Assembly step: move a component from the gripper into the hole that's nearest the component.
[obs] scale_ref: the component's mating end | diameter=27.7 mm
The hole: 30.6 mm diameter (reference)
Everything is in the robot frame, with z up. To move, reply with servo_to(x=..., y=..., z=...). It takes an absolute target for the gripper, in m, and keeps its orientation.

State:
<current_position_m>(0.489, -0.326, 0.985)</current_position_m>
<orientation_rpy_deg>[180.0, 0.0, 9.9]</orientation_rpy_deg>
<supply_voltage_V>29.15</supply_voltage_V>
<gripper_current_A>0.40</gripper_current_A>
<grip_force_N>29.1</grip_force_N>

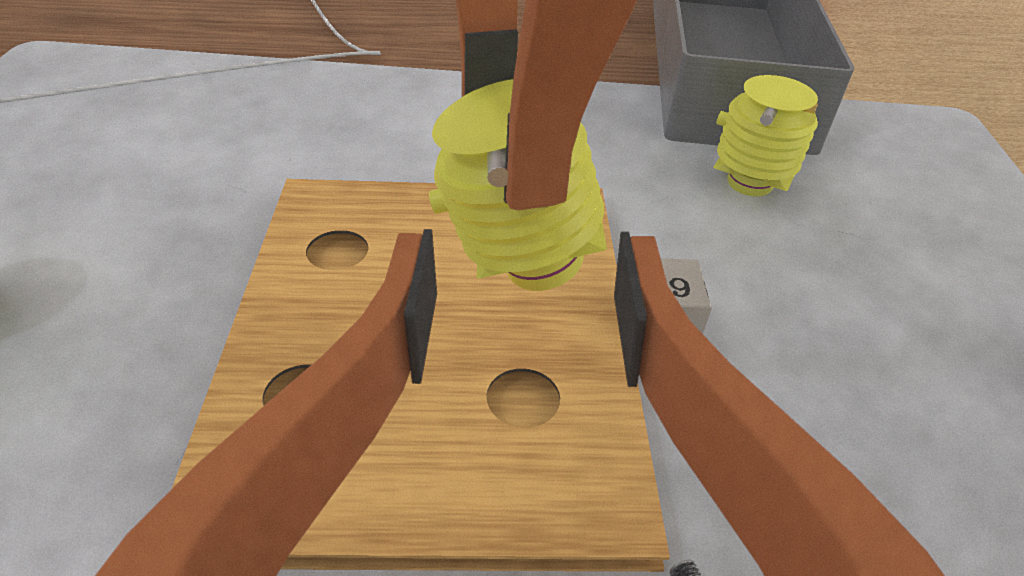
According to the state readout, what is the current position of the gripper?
(0.489, -0.326, 0.985)
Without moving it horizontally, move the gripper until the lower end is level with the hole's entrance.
servo_to(x=0.489, y=-0.326, z=0.916)
